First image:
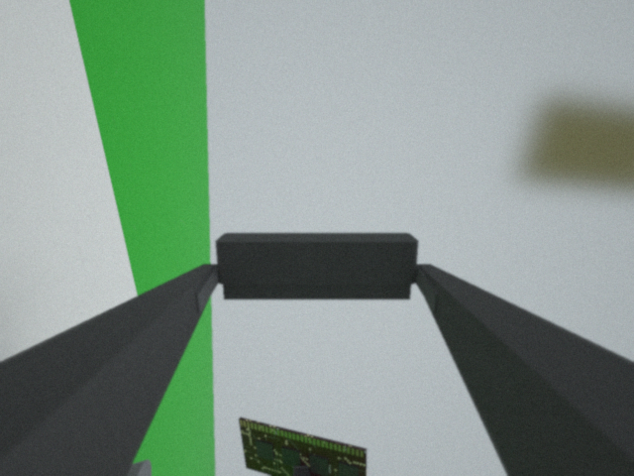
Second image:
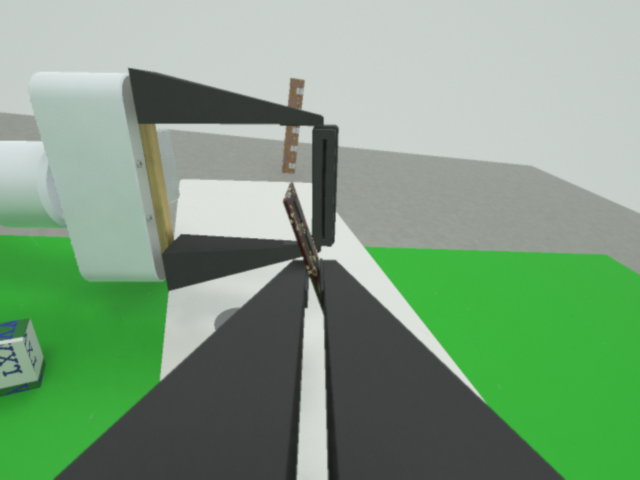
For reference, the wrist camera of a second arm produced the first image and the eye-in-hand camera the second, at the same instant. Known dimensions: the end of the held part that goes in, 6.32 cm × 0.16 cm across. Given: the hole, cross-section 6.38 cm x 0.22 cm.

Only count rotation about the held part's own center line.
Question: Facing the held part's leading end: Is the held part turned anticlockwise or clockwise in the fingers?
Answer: clockwise

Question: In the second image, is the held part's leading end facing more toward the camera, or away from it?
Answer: away
